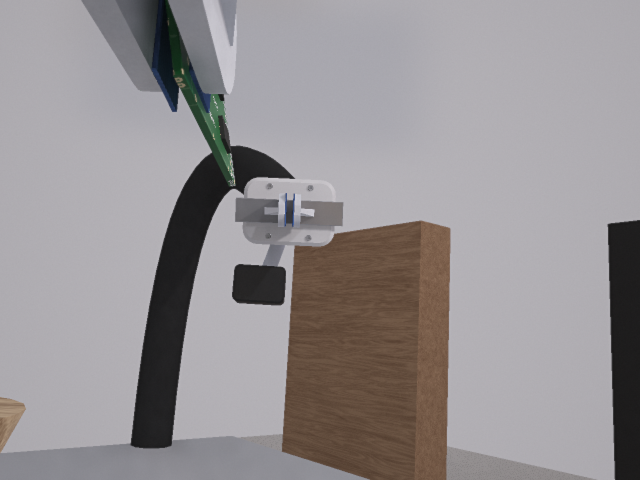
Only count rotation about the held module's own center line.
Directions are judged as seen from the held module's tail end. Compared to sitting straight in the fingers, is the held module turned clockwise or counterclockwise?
counterclockwise
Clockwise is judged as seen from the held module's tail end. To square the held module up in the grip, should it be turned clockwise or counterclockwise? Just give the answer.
clockwise
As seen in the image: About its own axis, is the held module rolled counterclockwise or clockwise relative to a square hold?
counterclockwise
